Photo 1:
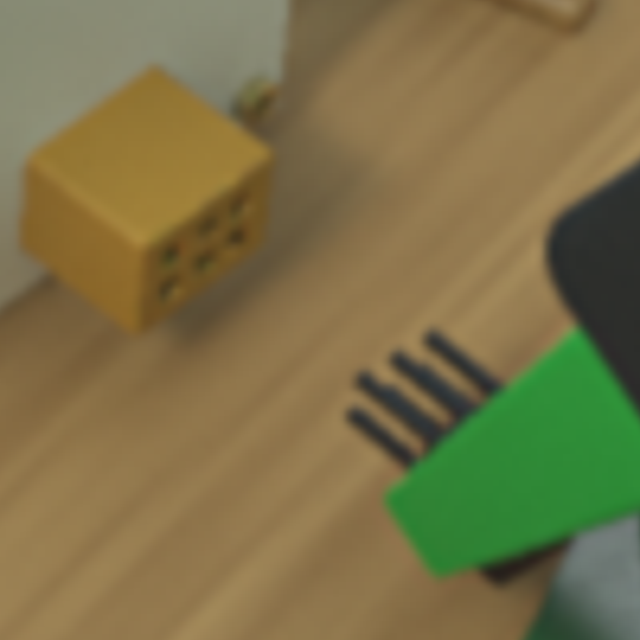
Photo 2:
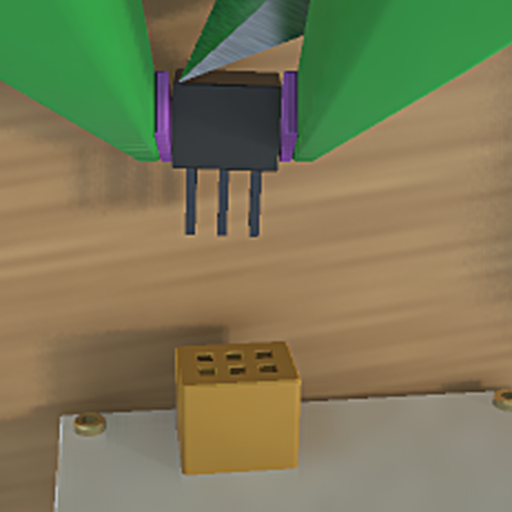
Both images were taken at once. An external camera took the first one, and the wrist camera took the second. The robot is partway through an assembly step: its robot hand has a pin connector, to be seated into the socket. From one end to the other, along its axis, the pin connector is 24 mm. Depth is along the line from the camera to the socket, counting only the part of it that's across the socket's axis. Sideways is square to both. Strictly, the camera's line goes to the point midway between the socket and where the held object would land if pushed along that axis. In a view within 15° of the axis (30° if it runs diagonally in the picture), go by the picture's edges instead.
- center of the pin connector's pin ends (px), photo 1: (389, 373)
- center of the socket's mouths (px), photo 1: (206, 246)
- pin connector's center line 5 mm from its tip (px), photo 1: (424, 402)
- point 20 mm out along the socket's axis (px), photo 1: (349, 354)
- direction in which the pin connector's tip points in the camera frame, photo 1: [-0.64, -0.53, 0.56]
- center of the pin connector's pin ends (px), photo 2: (222, 228)
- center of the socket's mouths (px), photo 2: (236, 362)
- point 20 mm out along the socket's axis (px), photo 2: (236, 253)
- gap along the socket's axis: 24 mm
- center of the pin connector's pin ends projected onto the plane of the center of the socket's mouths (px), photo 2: (222, 359)
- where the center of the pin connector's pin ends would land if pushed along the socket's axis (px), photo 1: (220, 245)
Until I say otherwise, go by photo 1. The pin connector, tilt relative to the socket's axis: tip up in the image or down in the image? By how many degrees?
2.1° up
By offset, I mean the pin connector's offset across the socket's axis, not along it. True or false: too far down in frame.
False
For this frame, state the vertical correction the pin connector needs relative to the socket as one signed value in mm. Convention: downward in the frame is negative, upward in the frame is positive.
-1 mm
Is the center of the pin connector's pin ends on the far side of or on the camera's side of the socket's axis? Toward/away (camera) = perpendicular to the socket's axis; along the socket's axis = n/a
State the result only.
far side
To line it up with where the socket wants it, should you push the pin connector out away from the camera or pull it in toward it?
Pull in
